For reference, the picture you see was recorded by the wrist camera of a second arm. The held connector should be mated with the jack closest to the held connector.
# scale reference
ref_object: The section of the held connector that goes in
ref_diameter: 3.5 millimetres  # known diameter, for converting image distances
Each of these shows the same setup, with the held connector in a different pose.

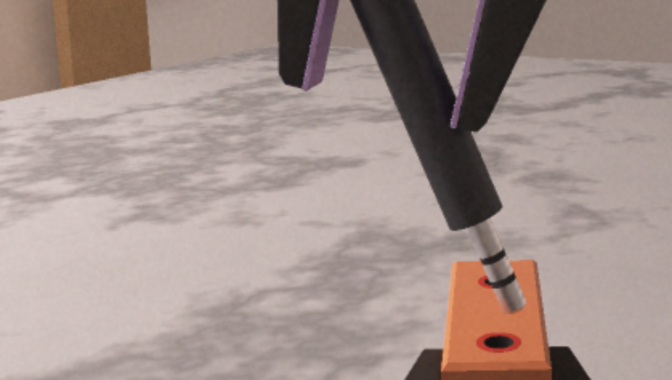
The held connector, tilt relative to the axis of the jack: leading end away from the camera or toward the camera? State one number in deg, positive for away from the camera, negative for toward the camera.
-2

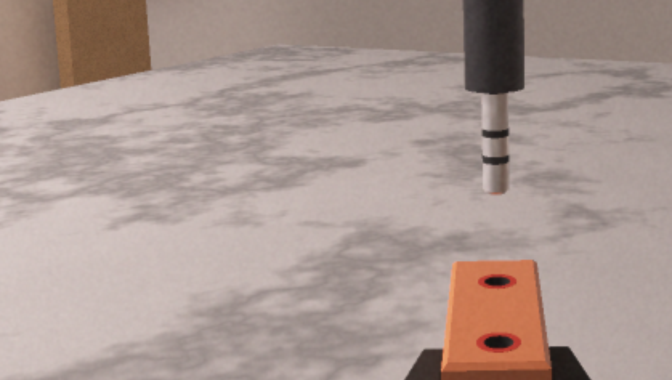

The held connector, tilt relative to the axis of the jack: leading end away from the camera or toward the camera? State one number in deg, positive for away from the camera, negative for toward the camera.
0

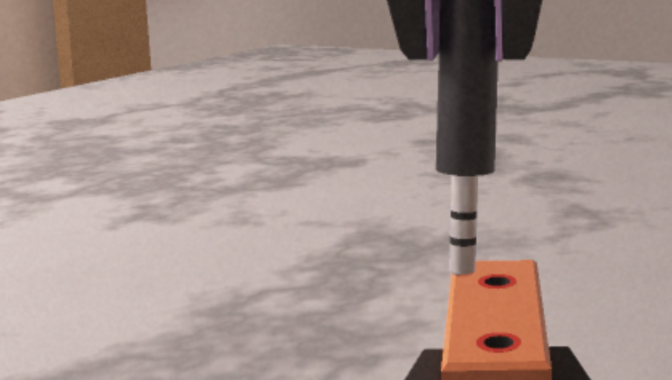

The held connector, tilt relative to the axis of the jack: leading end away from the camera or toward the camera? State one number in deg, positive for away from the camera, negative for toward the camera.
-4
